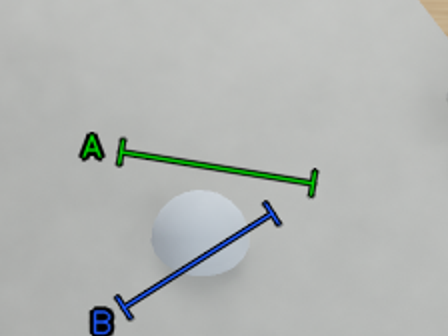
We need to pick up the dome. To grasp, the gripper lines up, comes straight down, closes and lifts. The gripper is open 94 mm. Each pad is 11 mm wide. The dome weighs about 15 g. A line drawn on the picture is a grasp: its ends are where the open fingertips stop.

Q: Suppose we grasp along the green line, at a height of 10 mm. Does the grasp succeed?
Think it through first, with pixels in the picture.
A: Open fingertips: [121, 152] and [313, 183]
Way in: clear.
Between the pads: nothing. They close 12 mm to the side of it.
Answer: No
